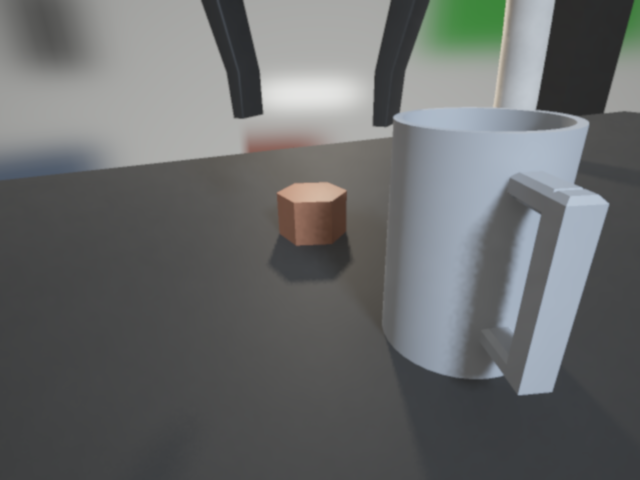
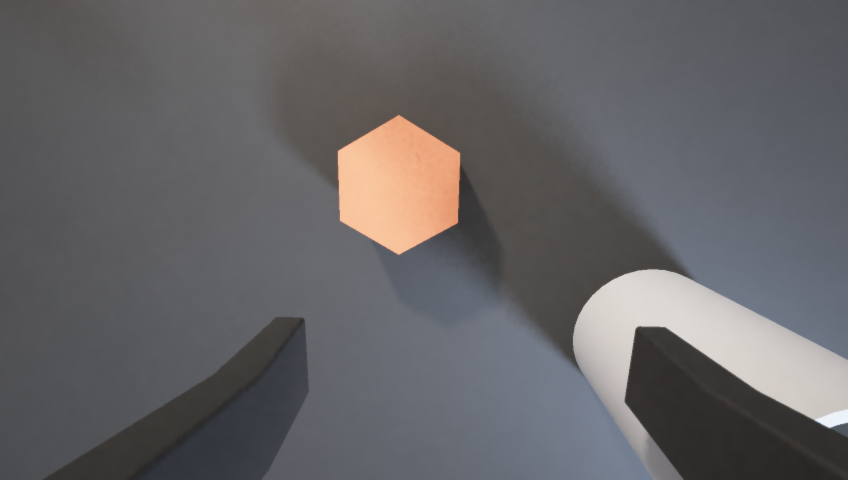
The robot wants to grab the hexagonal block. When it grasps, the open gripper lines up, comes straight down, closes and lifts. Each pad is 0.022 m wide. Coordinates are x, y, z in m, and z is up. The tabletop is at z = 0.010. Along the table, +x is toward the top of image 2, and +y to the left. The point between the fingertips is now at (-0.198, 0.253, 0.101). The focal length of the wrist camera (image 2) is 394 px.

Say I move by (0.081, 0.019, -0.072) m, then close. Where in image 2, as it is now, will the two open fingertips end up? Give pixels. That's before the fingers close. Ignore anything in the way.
(302, 71) and (514, 74)

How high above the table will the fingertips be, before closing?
0.019 m

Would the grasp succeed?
No.

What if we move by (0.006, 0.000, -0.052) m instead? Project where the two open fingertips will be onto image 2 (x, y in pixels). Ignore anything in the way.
(348, 271) and (564, 276)

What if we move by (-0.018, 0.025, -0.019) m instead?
(252, 376) and (513, 384)

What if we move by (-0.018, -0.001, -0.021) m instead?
(335, 374) and (594, 381)

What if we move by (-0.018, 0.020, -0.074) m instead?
(315, 307) and (498, 312)

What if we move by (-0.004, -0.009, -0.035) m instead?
(364, 315) and (604, 322)

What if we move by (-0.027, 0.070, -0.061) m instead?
(193, 339) and (385, 344)

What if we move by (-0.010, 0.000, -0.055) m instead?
(351, 307) and (559, 313)

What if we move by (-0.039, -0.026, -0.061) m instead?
(418, 366) and (610, 371)
